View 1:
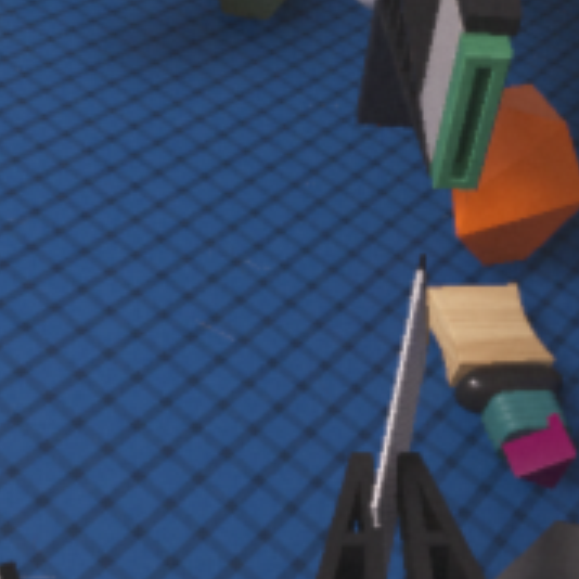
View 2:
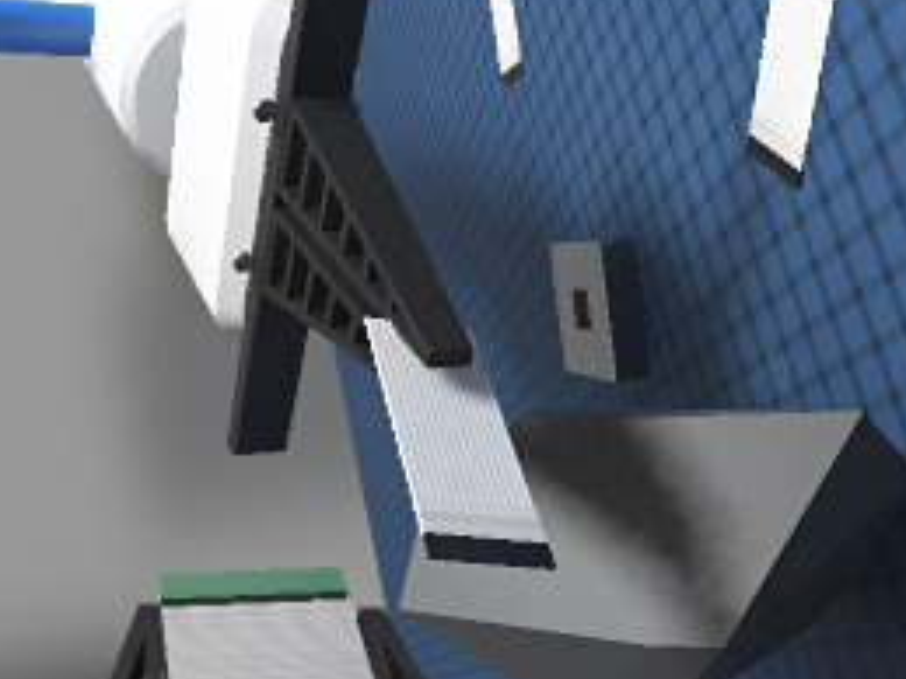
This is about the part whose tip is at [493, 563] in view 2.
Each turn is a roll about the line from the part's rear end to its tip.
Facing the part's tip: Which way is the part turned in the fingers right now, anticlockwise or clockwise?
clockwise
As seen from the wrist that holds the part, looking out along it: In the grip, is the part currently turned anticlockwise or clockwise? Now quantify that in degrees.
anticlockwise, 7°
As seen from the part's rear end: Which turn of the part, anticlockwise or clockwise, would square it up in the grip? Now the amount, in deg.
clockwise, 7°
